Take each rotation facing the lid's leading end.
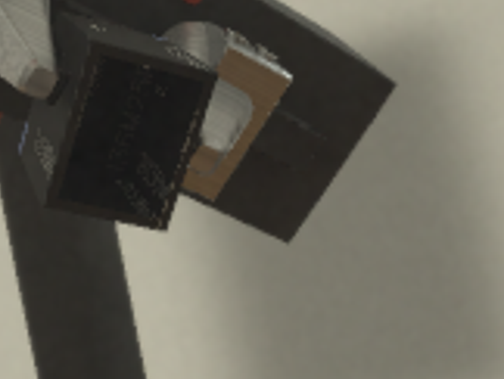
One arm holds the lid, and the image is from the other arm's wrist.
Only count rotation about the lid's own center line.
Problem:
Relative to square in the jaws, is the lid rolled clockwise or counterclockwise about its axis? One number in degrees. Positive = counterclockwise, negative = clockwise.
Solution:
11

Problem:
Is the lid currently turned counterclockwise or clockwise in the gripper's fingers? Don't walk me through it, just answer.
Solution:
counterclockwise

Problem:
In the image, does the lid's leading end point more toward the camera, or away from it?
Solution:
toward
